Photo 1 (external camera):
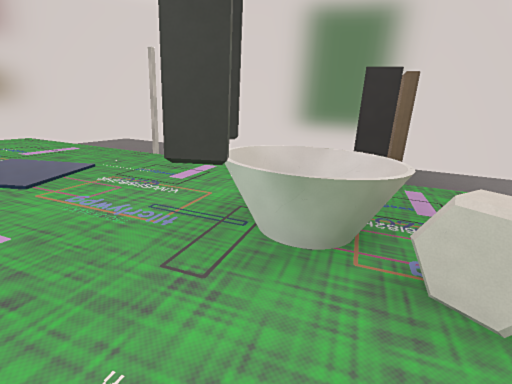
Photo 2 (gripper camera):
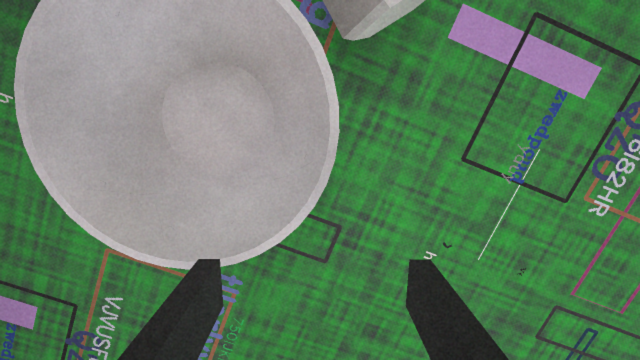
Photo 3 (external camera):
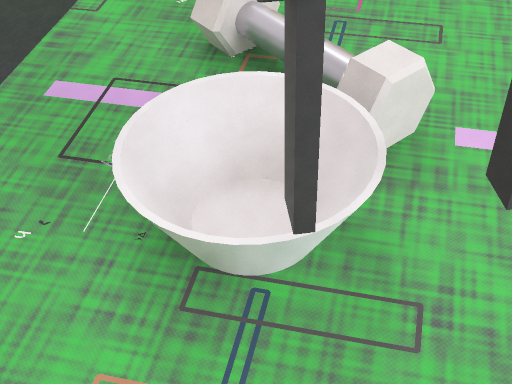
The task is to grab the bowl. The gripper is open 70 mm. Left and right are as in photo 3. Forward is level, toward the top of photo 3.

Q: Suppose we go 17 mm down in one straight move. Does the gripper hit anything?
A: Yes
